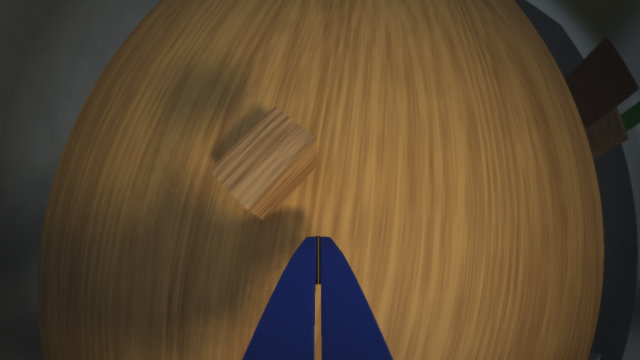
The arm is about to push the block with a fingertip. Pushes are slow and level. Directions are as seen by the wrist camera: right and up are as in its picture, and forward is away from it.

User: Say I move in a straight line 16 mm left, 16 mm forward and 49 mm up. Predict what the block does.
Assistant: It slides, and turns counterclockwise by about 15° (seen from above).
